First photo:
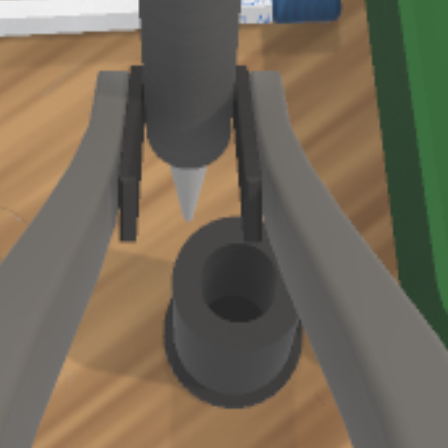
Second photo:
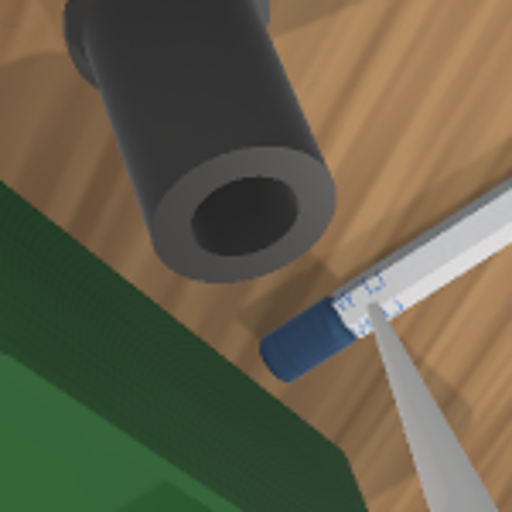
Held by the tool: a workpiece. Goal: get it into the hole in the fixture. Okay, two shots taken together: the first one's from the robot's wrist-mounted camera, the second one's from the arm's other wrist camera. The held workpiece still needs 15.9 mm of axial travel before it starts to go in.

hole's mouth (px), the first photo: (238, 282)
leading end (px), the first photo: (188, 216)
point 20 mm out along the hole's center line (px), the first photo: (243, 246)
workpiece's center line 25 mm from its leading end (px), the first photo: (188, 155)
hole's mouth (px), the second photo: (245, 217)
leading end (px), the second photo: (372, 305)
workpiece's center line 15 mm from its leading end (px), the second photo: (418, 410)
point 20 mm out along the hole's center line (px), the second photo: (296, 347)
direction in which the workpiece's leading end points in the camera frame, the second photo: [-0.37, -0.76, 0.54]
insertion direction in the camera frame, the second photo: [-0.36, -0.74, 0.56]
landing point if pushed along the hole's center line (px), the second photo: (329, 206)
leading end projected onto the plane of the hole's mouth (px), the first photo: (188, 246)
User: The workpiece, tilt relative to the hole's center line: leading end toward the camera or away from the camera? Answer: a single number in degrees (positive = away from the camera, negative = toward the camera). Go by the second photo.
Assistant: -2
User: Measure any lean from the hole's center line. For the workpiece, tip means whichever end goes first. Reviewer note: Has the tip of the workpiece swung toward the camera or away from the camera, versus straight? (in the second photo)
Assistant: The tip has swung 2° toward the camera.
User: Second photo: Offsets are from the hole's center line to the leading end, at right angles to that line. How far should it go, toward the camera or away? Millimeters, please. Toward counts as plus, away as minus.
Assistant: +3.7 mm
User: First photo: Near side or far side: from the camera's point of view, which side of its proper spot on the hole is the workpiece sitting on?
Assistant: Far side
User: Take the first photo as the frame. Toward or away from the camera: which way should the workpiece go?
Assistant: Toward the camera
